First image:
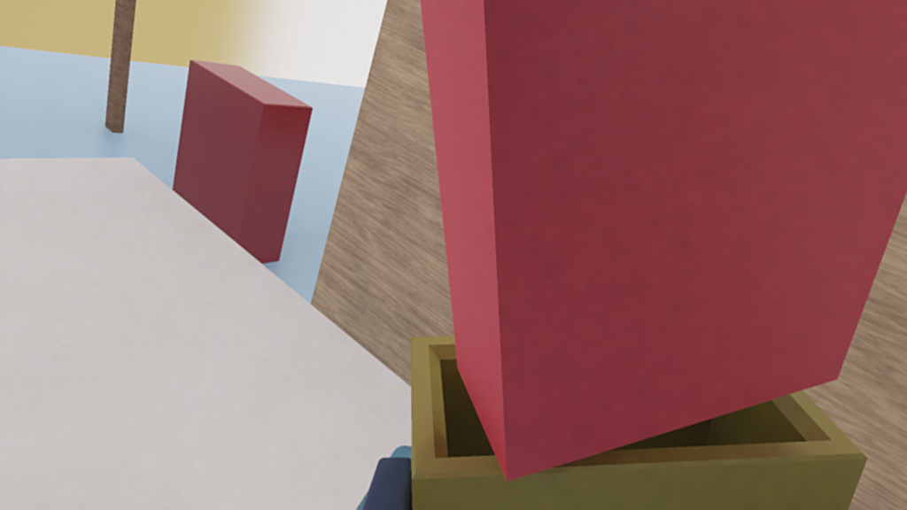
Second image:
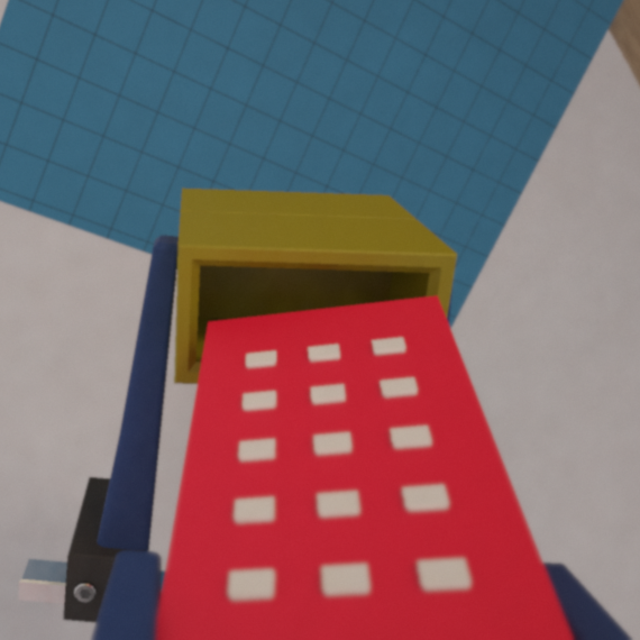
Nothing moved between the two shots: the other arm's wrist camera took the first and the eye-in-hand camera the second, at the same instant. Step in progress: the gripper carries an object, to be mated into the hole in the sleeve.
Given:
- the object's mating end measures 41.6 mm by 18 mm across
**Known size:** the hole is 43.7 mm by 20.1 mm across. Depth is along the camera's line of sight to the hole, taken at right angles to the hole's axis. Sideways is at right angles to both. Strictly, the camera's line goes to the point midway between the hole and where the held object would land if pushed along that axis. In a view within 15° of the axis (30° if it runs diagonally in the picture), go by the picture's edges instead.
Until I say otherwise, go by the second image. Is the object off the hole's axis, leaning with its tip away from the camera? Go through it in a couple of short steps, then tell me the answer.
If it were straight, the object would be seen about 25° from end-on
It's seen about 31° from end-on
Its back end leans 31 - 25 = 6° away from the camera, so its tip points toward the camera
Answer: No
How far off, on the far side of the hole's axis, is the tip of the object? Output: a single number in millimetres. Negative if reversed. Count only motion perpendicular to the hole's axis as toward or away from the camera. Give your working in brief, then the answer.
The second image: tip at x=324, y=348, hole at x=311, y=321
The first image: tip at x=638, y=379, hole at x=607, y=387
Let g be the gap along the axis, d the offset away from the second image's camera, and s the offset to the right in the second image
s ≈ 0.4 mm
In the second image it looks 5.6 mm out along the axis: 0.38 g + 0.92 d = 5.6
In the first image it looks 1.6 mm out along the axis: 0.81 g - 0.4 d + 0.43 s = 1.6
Solving: g = 4.0 mm, d = 4.5 mm
Answer: +4.5
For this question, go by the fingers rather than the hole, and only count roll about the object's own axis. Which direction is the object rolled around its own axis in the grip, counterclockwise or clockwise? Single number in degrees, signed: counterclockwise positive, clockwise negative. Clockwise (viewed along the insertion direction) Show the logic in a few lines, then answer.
Across its tip, its midline runs from x=221, y=359 to x=432, y=336
Square in the fingers, that would run from x=220, y=339 to x=431, y=356
So it's rolled about 12° counterclockwise
Answer: +12
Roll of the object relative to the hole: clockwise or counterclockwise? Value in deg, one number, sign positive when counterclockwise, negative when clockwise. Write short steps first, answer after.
Across its tip, its midline runs from x=221, y=359 to x=432, y=336
Matched to the hole, that would run from x=220, y=340 to x=431, y=356
So it's rolled about 12° counterclockwise
Answer: +12
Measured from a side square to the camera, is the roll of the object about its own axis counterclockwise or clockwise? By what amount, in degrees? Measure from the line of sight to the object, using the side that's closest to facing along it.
Counterclockwise, 1°
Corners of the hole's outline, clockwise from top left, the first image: x=439, y=350, x=730, y=340, x=810, y=431, x=448, y=447
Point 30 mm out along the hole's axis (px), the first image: x=637, y=168
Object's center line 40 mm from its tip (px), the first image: x=678, y=54
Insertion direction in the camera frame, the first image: [-0.01, 0.91, 0.42]
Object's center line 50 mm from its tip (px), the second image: x=343, y=541
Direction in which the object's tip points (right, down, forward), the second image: [0.10, -0.48, 0.87]
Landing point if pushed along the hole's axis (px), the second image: x=321, y=340
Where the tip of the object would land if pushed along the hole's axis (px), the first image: x=634, y=405
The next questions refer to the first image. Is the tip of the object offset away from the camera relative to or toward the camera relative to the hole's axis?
Toward
